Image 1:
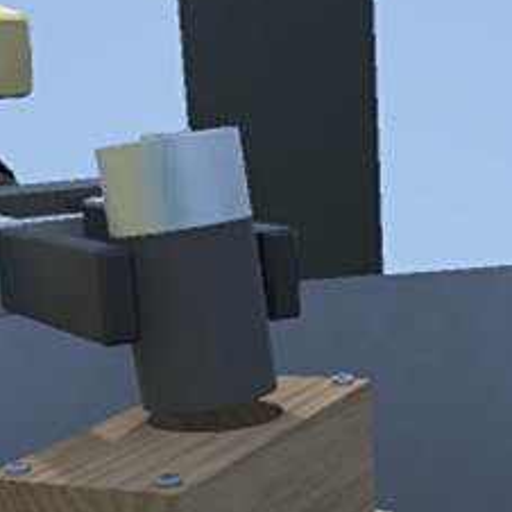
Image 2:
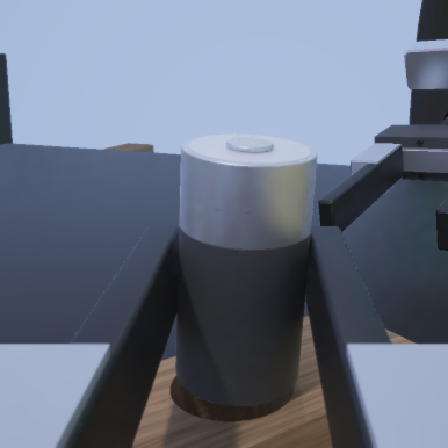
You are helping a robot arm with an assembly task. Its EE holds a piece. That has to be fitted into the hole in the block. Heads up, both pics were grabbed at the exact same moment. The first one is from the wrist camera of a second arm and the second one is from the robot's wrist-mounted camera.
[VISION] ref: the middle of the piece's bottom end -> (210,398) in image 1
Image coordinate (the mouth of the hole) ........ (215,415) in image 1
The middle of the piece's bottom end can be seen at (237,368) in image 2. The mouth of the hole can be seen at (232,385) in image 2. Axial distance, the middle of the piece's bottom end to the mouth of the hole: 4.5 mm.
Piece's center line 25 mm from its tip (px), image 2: (242,283)
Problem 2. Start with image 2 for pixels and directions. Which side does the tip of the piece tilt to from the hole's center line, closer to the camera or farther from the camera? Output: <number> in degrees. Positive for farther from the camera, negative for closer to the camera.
5
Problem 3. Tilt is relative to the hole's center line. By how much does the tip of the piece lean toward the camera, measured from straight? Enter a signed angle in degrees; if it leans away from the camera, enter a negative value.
-5°
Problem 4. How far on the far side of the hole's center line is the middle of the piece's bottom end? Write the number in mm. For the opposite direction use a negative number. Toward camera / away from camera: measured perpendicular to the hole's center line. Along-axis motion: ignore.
0.7
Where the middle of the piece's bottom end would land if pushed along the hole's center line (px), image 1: (212,416)
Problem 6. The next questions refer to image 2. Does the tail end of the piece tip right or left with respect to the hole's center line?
Right
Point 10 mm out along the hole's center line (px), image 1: (212,374)
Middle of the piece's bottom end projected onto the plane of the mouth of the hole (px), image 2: (237,383)
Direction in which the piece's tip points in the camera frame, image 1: [0.15, 0.95, 0.27]
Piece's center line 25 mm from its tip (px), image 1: (193,294)
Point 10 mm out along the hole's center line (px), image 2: (232,350)
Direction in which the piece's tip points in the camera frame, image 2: [-0.06, 0.96, 0.26]
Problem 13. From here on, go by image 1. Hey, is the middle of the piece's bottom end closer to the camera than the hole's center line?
Yes
